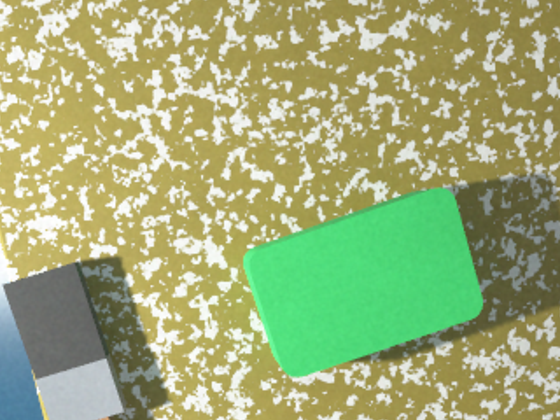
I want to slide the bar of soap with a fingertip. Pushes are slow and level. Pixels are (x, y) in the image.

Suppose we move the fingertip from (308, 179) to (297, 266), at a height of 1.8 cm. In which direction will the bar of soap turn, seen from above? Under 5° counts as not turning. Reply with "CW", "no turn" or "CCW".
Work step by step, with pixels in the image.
In the image, it goes mostly down.
The center of mass is at (358, 282).
The push's line passes left of the center of mass.
Pushing down, left of the center of mass, turns it counterclockwise.
Answer: CCW
